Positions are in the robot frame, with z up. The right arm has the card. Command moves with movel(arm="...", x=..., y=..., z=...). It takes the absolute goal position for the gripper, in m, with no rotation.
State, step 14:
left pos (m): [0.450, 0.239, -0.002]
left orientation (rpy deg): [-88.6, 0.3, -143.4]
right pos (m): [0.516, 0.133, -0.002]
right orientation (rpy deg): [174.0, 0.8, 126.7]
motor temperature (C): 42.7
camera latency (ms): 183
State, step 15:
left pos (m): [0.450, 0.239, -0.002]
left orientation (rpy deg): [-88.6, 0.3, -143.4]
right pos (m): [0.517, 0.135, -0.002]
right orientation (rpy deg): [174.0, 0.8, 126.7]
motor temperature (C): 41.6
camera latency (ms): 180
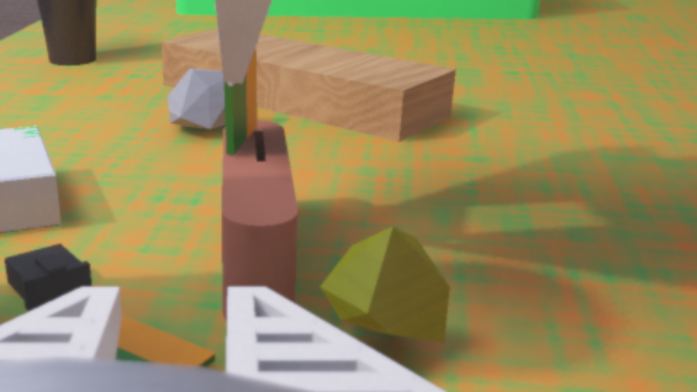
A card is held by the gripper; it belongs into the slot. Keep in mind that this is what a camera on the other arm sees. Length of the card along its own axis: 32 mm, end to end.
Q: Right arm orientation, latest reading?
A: [174.0, 0.8, 126.7]
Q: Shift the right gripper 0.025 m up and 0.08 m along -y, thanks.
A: movel(arm="right", x=0.517, y=0.055, z=0.023)
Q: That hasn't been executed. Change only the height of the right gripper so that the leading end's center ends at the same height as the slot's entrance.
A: movel(arm="right", x=0.517, y=0.135, z=-0.002)
